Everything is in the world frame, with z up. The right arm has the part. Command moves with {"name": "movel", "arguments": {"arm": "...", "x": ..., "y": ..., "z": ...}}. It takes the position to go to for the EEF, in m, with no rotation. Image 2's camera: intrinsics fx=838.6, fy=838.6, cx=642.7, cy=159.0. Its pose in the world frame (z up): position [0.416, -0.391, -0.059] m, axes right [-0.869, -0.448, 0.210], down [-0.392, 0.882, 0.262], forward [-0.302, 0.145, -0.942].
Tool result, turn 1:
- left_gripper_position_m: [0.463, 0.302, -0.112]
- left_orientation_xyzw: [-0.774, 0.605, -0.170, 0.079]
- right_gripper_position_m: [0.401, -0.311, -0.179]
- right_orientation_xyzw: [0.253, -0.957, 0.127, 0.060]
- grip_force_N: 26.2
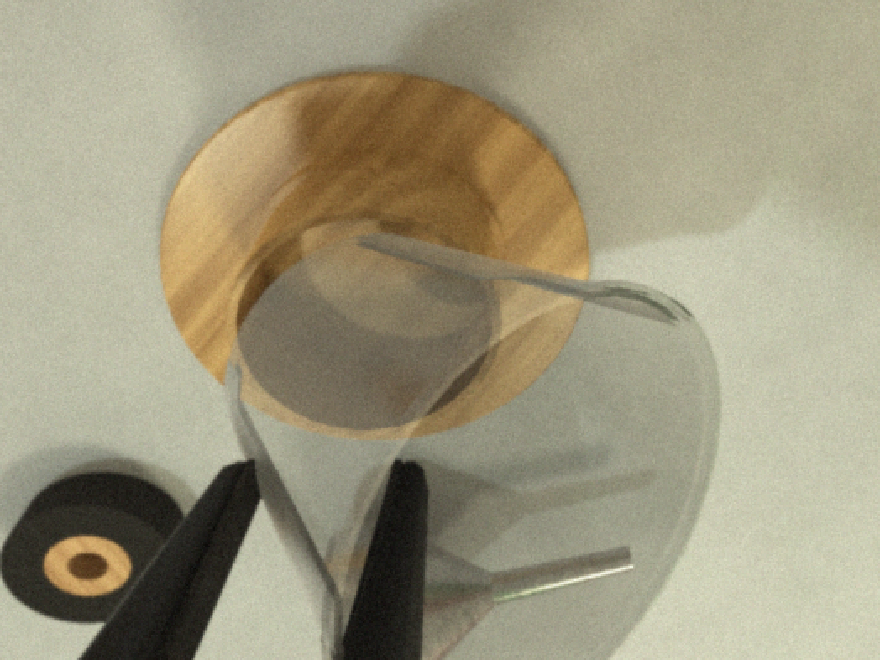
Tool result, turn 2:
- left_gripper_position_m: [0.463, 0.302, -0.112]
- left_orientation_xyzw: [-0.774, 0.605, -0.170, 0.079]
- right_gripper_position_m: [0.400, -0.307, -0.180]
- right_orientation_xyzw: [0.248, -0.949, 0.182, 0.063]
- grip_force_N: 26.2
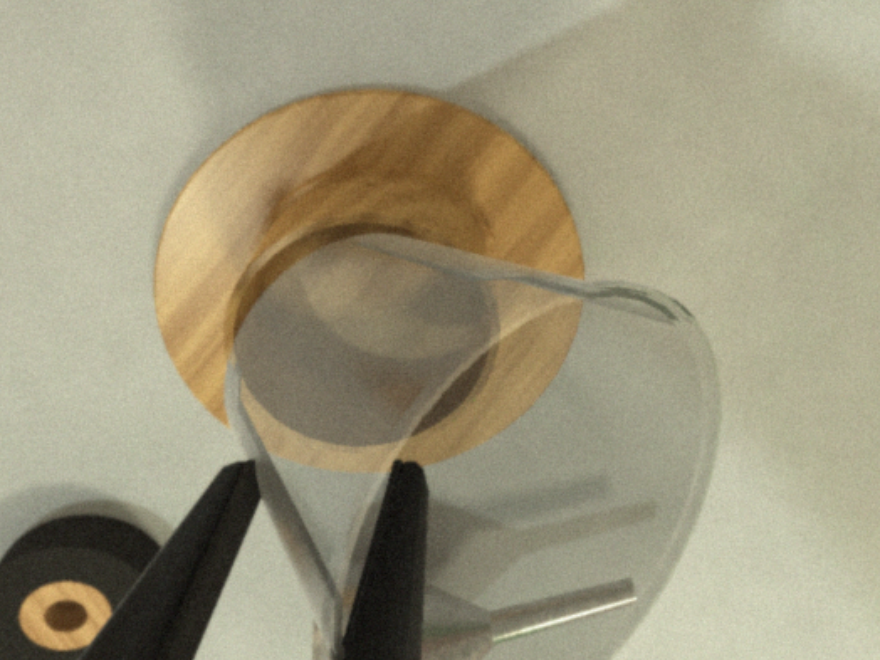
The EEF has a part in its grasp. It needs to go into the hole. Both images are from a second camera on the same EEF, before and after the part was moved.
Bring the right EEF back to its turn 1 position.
{"name": "movel", "arguments": {"arm": "right", "x": 0.401, "y": -0.311, "z": -0.179}}
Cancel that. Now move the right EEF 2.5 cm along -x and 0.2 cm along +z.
{"name": "movel", "arguments": {"arm": "right", "x": 0.375, "y": -0.307, "z": -0.178}}
